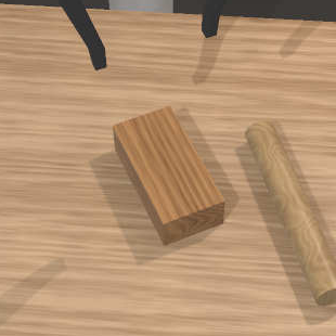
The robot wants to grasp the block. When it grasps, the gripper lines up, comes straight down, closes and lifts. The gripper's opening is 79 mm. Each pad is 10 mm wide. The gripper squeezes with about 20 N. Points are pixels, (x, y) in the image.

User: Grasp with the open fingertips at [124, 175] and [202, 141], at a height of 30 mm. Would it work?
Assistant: Yes
